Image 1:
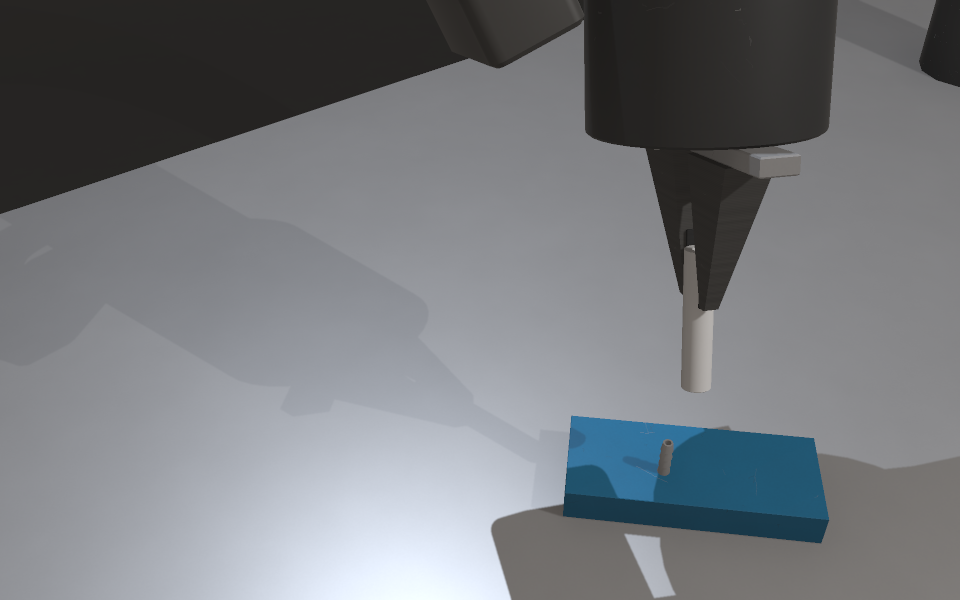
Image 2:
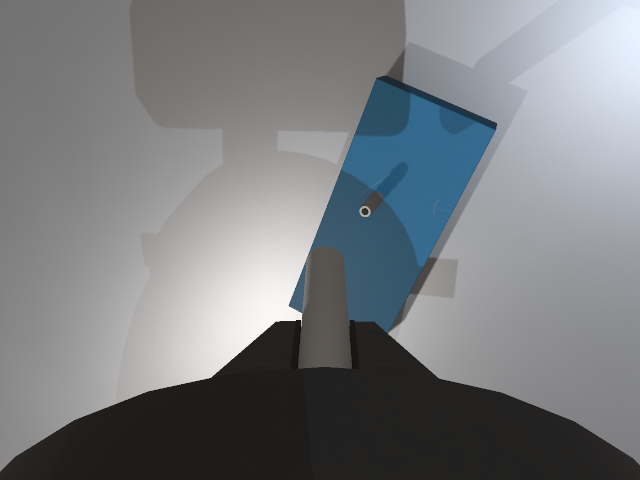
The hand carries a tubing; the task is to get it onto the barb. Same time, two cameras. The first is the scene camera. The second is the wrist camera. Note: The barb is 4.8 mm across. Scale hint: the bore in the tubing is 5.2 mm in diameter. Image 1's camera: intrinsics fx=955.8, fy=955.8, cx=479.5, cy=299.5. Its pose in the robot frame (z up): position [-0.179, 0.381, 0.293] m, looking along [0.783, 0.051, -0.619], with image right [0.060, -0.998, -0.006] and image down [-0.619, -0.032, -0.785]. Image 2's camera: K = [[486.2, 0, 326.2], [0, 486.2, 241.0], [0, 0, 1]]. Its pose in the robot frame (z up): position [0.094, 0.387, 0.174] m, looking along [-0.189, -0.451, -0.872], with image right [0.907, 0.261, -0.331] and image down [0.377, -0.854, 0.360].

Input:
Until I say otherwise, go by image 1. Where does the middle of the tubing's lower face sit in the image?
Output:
[695, 387]

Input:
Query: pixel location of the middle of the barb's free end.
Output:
[668, 442]

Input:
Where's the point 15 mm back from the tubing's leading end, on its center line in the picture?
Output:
[697, 347]

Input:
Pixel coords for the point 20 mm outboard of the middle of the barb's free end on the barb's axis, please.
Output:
[674, 404]

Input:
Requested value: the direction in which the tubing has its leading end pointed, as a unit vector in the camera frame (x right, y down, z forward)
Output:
[0.05, 0.94, 0.32]

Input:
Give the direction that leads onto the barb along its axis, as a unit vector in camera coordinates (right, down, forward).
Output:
[0.01, 0.78, 0.62]

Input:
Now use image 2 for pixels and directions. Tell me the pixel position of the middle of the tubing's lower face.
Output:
[325, 262]

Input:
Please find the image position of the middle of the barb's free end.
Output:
[365, 211]

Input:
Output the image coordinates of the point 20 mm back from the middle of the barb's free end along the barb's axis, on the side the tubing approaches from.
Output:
[346, 232]

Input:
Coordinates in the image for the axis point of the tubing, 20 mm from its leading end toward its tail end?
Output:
[325, 300]

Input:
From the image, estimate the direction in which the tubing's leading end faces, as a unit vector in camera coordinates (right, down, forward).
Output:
[0.00, -0.41, 0.91]

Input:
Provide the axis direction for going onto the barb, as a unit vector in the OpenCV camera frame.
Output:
[0.33, -0.36, 0.87]

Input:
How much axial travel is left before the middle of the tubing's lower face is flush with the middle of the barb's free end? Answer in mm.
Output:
30 mm

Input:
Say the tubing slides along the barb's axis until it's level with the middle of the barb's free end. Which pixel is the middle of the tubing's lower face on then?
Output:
[355, 226]

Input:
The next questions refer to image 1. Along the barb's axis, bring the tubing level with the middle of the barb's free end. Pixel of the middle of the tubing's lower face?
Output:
[685, 446]

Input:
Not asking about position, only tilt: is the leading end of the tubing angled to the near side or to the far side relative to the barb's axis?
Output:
Near side

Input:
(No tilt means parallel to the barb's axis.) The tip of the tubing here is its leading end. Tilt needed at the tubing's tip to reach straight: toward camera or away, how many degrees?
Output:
Away, 18°

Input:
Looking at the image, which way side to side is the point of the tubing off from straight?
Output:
Right

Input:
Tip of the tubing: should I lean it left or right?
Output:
Left.

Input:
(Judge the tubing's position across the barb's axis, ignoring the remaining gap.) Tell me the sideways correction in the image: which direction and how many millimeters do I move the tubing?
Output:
Left, 6 mm

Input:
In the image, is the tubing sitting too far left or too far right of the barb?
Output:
Right
